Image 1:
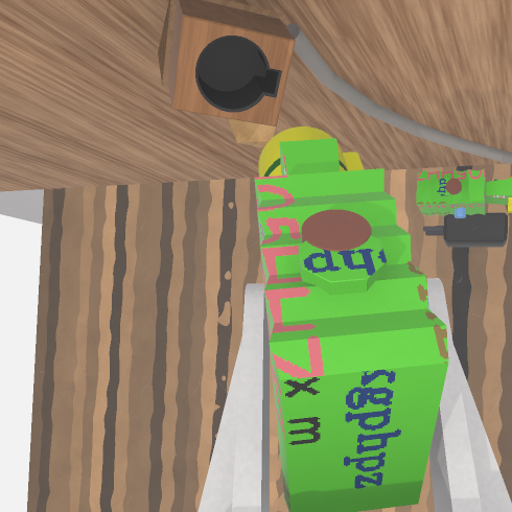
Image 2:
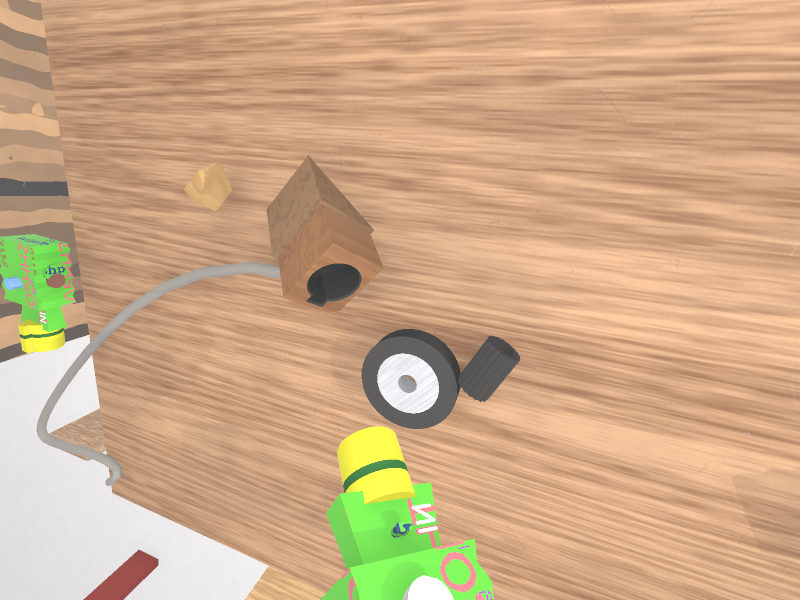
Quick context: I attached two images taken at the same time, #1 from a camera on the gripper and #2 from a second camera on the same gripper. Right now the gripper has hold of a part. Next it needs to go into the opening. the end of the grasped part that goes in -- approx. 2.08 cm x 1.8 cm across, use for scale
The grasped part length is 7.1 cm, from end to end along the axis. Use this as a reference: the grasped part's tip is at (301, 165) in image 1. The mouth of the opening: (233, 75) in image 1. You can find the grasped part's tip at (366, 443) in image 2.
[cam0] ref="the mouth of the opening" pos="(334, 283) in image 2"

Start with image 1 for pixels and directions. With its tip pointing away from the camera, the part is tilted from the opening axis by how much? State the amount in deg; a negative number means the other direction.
-1

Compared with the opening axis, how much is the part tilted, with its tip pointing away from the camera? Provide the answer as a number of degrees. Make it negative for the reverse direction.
-1

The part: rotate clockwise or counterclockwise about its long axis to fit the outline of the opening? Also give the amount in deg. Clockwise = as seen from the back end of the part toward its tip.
clockwise, 16 degrees

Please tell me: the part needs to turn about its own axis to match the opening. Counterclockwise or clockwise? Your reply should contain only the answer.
clockwise

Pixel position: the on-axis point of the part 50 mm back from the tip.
(335, 333)

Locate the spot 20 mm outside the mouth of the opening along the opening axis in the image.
(243, 101)

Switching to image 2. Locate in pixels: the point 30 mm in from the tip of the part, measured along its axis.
(396, 559)

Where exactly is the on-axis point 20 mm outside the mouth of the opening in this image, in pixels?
(345, 324)

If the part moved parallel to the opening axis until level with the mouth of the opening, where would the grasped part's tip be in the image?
(330, 294)

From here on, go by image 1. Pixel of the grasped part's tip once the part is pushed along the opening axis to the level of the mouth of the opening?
(254, 71)
